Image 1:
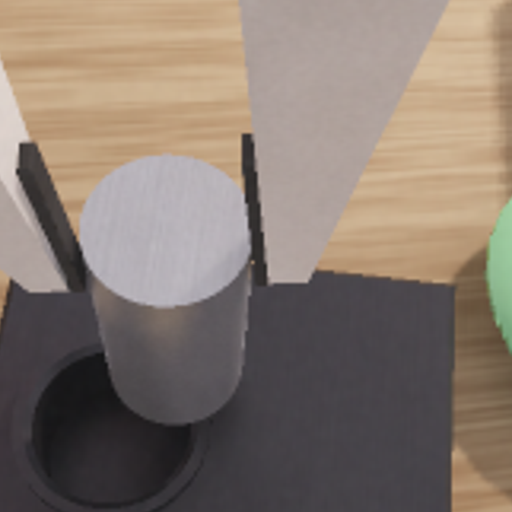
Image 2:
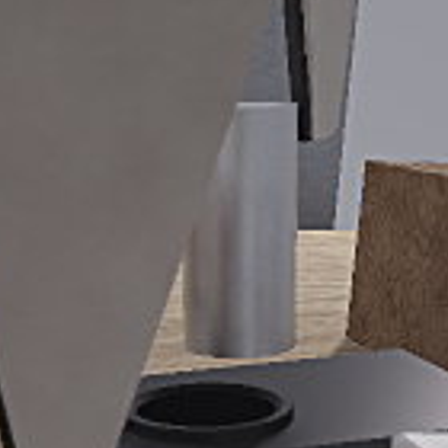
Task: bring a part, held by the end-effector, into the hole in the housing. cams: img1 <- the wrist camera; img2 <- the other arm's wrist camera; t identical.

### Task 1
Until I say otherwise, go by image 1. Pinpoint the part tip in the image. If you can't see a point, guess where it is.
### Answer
[176, 361]

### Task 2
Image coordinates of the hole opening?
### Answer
[111, 422]

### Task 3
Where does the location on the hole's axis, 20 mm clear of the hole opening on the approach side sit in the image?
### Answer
[99, 379]

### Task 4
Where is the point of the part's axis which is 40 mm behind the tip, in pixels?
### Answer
[168, 241]

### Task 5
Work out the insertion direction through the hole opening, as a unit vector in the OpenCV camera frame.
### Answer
[-0.08, 0.43, 0.90]

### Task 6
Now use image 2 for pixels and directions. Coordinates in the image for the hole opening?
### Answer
[206, 403]

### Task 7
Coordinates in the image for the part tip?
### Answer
[239, 345]

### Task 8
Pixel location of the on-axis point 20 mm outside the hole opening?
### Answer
[204, 296]

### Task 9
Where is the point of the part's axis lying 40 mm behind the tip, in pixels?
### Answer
[238, 125]

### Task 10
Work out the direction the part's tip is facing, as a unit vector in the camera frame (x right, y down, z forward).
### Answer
[0.03, 0.93, 0.37]

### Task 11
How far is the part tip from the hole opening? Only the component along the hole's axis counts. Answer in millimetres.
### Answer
8.1 mm

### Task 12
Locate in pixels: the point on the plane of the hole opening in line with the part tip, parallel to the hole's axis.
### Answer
[239, 386]

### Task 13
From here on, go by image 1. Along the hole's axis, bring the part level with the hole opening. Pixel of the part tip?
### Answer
[177, 378]

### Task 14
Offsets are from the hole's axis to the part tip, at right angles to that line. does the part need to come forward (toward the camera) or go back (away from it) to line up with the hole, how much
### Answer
forward, 5.3 mm

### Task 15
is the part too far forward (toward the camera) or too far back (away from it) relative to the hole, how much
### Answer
too far back, 5.3 mm

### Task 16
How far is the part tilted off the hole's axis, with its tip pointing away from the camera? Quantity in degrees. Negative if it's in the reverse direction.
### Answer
-0.7

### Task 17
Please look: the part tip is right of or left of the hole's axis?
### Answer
Right

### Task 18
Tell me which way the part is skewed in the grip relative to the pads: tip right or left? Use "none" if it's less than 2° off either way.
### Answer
Left
